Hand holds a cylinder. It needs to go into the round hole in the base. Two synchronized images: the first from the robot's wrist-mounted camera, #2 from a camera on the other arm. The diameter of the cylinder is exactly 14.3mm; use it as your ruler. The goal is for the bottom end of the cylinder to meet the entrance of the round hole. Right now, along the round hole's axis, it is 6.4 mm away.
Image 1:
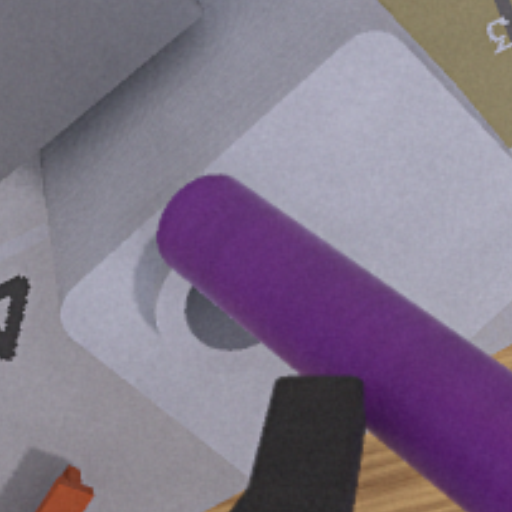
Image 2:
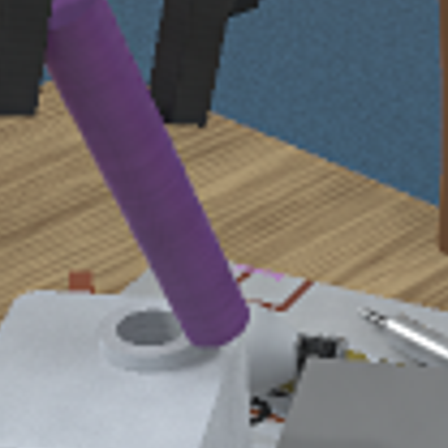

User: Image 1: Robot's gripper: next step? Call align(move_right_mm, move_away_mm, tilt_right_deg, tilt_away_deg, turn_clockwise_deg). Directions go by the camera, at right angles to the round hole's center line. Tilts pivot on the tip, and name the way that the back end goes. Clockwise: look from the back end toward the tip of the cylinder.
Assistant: align(0.6, 17.4, -20, -6, 0)
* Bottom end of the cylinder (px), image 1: (205, 223)
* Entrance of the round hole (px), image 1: (238, 304)
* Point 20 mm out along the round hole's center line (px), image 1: (264, 380)
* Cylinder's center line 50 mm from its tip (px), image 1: (435, 398)
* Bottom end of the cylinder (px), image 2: (217, 322)
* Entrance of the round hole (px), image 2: (151, 327)
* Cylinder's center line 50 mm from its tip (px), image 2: (120, 125)
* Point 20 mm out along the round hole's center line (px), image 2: (141, 241)
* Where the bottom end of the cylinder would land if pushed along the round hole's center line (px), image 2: (219, 349)
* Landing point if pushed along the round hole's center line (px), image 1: (198, 203)
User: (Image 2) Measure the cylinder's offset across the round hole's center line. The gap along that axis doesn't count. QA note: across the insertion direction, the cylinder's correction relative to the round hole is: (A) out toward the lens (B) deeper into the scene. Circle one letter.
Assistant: B
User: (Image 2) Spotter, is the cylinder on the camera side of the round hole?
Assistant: Yes
